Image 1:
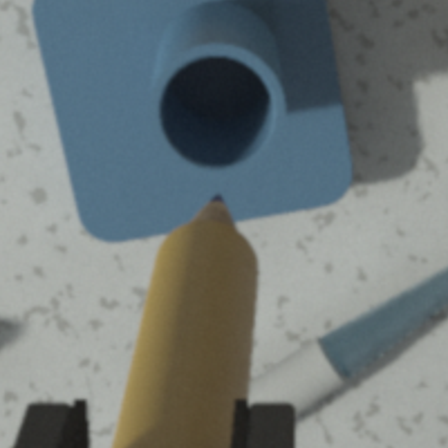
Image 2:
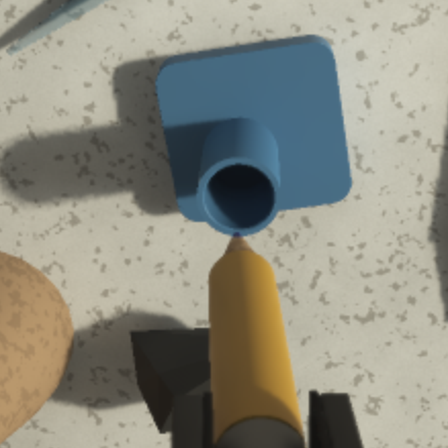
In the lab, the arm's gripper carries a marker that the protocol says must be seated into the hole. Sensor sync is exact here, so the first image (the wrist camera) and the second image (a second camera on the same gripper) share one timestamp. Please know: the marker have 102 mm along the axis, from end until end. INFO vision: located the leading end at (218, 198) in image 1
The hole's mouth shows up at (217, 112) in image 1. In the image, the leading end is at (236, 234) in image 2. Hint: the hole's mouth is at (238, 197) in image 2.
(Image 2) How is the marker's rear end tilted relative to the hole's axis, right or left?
right
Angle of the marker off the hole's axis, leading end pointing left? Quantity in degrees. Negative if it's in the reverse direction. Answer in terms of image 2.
+2.7
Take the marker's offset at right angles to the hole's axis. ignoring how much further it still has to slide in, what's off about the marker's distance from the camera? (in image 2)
it's too close
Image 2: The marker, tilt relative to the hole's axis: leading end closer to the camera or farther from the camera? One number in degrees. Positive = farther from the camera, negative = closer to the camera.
+2.6
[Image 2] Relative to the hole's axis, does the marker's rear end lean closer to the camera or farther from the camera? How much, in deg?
2.6° closer
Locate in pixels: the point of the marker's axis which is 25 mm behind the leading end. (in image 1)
(207, 263)
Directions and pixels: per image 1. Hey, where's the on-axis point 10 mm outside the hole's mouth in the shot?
(217, 128)
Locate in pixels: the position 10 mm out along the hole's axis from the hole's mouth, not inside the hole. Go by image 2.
(238, 211)
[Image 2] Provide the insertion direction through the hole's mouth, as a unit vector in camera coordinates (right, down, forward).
[0.01, -0.31, 0.95]
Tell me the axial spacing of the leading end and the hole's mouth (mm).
34.0
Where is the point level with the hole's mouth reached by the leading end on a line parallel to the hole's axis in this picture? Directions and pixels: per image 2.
(238, 183)
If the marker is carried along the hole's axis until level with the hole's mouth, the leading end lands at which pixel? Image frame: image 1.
(218, 137)
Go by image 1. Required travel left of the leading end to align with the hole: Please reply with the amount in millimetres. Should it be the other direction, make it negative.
+0.1
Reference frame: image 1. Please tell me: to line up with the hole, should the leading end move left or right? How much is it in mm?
0.1 mm left
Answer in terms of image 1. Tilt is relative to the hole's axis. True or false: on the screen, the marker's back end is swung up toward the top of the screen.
False
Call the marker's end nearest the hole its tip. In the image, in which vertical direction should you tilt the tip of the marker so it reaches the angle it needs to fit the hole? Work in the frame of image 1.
Down
